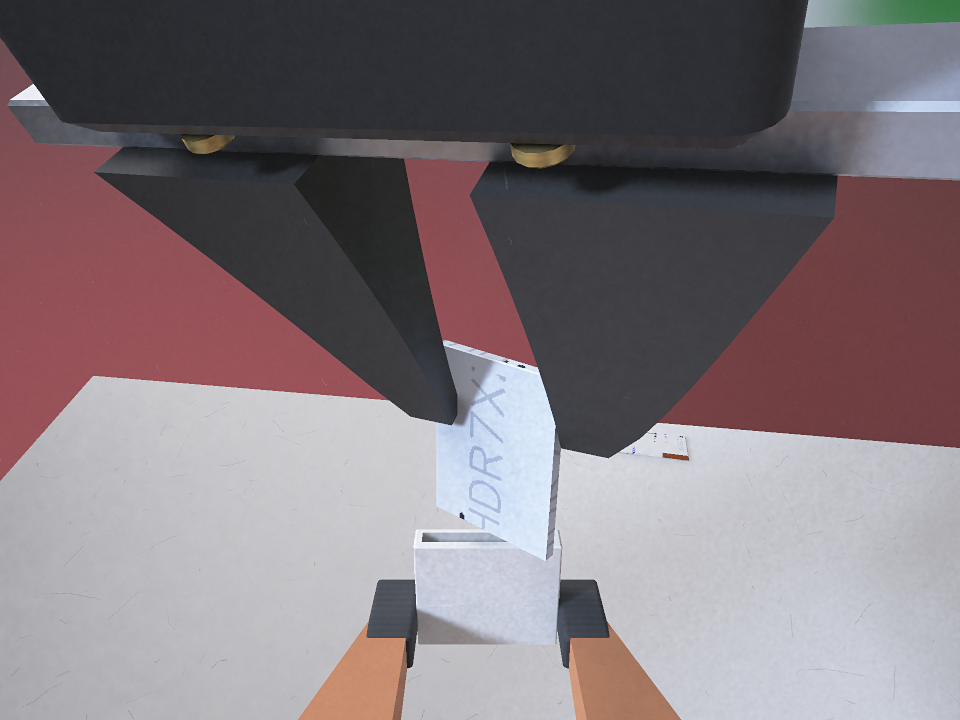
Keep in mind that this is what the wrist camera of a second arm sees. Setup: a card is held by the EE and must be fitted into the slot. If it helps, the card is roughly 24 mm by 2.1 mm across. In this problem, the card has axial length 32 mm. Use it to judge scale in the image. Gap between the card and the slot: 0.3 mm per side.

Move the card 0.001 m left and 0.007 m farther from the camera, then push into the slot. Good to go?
Not yet. Swing the card's tail end 2° closer to the camera, pivoting on its leading end. Twist it 39° counterclockwise, as seen from its tail end. Then make that move, and guide it straight in.
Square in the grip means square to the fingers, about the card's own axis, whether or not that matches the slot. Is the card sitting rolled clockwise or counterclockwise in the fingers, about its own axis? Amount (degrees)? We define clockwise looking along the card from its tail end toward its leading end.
Clockwise, 15°
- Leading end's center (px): [491, 530]
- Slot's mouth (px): [487, 537]
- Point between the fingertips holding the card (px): [509, 427]
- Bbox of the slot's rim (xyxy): [421, 532, 554, 541]
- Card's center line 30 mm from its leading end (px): [497, 369]
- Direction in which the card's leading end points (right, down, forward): [-0.02, 0.93, 0.36]
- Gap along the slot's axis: 0.007 m
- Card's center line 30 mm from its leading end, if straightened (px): [492, 372]
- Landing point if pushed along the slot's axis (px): [491, 561]
